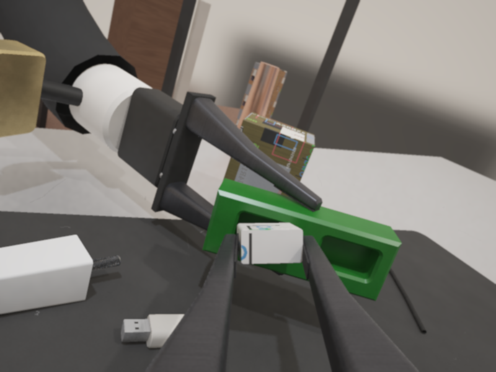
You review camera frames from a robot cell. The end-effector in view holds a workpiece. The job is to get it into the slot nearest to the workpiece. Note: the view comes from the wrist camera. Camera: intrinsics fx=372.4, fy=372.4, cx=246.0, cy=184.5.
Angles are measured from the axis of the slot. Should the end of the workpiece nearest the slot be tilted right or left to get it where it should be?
right
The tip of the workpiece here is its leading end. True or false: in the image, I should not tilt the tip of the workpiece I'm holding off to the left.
True
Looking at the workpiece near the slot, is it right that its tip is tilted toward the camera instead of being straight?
No
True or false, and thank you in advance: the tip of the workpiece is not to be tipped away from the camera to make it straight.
True
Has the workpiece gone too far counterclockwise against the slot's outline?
Yes
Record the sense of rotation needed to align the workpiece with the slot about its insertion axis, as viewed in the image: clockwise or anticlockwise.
clockwise
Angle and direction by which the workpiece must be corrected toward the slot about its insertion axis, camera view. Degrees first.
15.3° clockwise
